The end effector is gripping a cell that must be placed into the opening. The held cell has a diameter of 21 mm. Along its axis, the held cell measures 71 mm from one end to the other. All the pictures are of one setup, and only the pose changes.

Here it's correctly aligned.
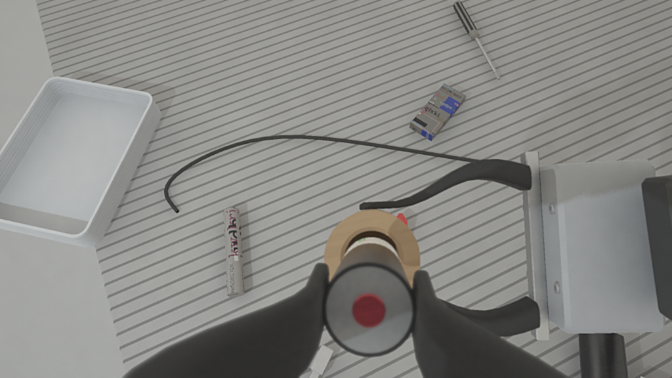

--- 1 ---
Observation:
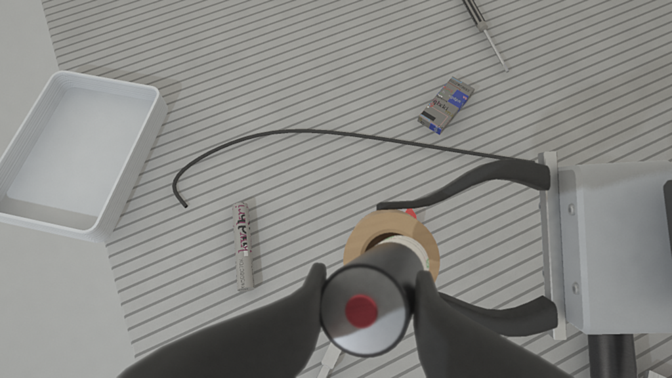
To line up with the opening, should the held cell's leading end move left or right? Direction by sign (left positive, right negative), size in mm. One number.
3
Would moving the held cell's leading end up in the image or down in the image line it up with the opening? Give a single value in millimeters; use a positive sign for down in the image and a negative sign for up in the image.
2
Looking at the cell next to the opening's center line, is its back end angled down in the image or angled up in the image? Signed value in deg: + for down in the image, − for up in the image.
-0.4
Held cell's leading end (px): (400, 263)
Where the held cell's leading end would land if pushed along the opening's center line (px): (397, 255)

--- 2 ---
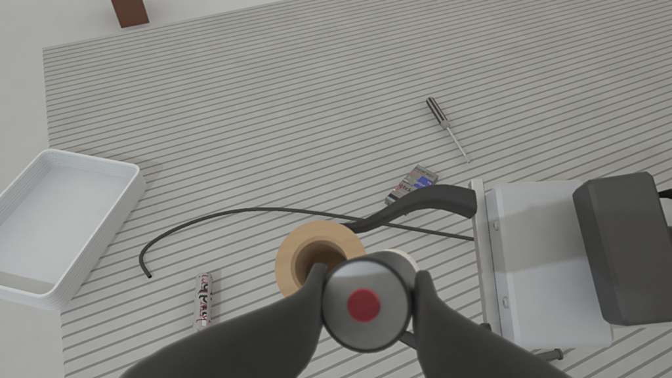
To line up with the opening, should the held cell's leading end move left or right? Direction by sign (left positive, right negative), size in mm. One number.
29
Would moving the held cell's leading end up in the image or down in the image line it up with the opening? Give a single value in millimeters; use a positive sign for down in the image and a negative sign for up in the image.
-7
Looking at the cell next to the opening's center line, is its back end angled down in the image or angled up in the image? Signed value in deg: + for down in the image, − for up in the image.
9.7
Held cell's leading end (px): (391, 277)
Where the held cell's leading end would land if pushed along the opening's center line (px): (389, 282)

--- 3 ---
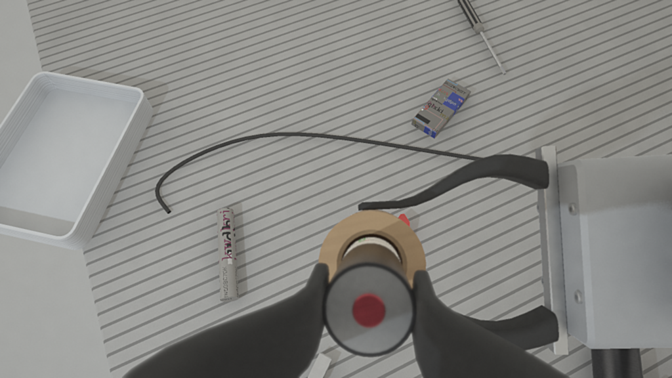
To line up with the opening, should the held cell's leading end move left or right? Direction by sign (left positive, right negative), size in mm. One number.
0
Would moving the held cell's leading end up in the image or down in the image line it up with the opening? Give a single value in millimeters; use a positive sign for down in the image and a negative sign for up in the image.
0
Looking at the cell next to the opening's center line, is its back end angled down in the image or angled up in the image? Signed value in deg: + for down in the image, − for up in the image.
0.0
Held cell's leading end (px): (371, 265)
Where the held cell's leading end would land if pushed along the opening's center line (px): (371, 265)

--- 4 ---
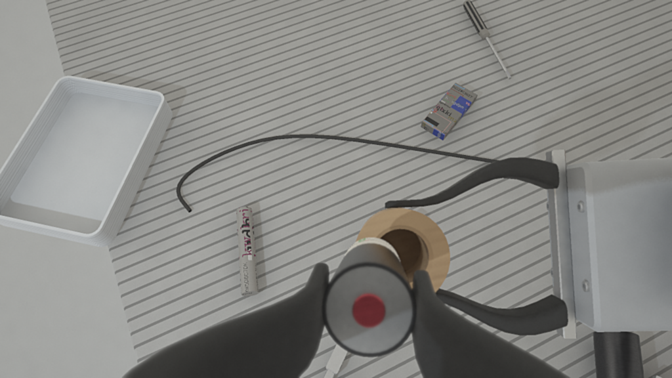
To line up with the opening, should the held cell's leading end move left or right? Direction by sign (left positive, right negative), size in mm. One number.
-12
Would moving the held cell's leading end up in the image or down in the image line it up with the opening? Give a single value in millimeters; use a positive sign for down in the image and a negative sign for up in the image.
-1
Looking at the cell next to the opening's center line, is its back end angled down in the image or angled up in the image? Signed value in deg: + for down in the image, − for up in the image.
0.0
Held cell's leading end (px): (371, 265)
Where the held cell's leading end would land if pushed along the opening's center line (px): (371, 258)

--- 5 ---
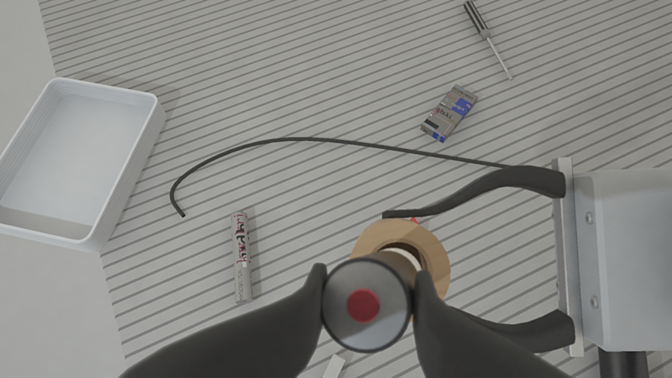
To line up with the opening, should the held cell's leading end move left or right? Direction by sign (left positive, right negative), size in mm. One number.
-2
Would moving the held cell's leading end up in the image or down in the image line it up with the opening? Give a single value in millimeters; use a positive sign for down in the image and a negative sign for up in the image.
0
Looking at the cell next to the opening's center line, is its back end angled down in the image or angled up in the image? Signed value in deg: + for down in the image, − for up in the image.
-4.0
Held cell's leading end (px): (393, 276)
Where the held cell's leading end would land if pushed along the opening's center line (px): (392, 272)
